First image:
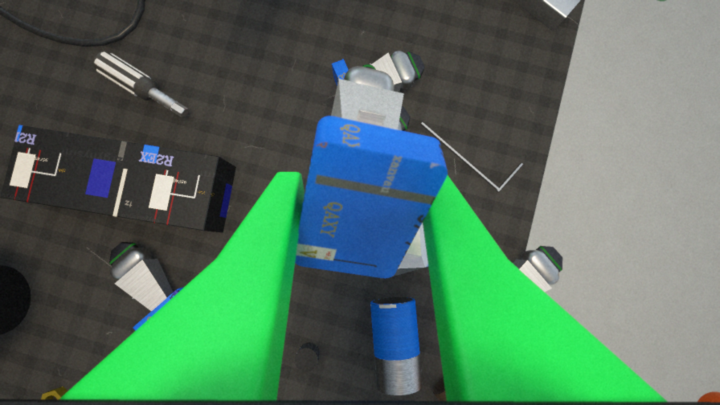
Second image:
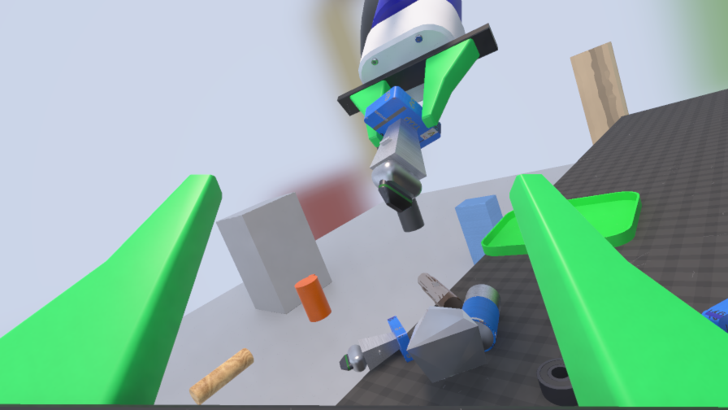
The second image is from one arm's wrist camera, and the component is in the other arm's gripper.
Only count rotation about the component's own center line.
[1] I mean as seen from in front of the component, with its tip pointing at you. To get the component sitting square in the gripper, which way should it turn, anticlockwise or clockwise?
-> clockwise
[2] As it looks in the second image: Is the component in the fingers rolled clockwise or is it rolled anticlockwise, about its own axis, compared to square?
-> anticlockwise
